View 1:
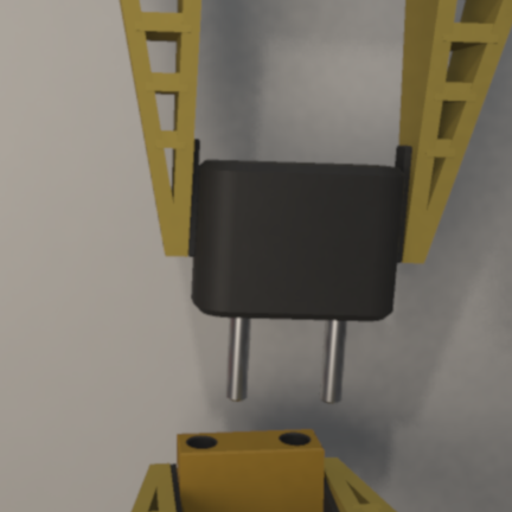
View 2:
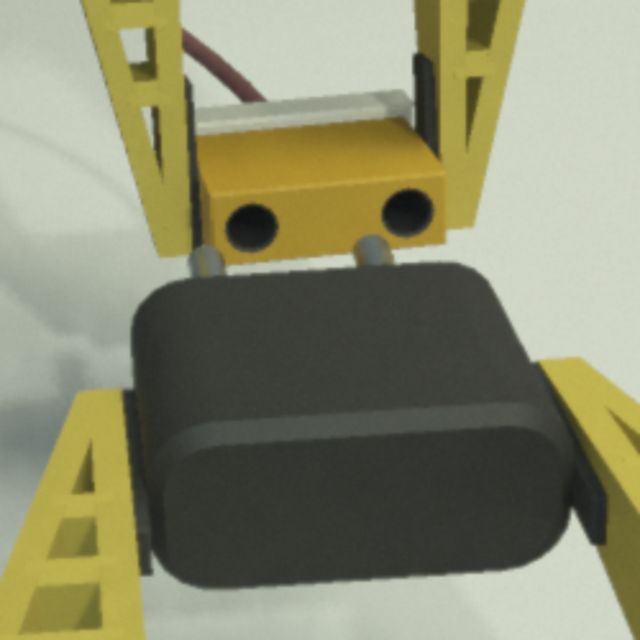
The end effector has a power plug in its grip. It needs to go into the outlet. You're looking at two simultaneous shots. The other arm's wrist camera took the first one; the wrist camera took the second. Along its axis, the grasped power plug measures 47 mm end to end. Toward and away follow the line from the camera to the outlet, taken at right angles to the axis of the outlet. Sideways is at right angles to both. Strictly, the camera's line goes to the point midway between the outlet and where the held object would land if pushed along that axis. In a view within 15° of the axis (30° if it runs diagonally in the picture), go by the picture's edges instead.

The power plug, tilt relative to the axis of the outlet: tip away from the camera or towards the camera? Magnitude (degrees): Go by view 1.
towards, 4 deg
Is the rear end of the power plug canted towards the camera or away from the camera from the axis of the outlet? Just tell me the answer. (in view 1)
away
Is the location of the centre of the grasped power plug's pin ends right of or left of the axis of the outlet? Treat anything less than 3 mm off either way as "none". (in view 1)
right
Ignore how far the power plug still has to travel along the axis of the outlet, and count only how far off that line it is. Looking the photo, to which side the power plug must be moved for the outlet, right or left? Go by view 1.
Left
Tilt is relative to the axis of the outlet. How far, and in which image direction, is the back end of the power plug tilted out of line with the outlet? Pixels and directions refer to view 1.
3° to the right
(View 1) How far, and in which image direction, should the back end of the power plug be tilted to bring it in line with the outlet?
3° to the left
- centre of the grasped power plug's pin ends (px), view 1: (283, 399)
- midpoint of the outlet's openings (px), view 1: (248, 440)
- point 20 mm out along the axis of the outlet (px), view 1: (248, 347)
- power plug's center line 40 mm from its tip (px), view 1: (296, 200)
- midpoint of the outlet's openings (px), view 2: (329, 220)
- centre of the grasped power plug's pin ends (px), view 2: (287, 254)
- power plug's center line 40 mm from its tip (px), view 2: (349, 461)
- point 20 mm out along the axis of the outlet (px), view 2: (371, 295)
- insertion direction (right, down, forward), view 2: [-0.08, -0.28, 0.96]
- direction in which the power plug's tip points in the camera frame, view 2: [-0.02, -0.33, 0.94]
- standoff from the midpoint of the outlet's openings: 9 mm
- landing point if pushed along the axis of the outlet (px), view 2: (272, 223)
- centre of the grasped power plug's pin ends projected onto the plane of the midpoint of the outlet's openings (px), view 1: (282, 439)
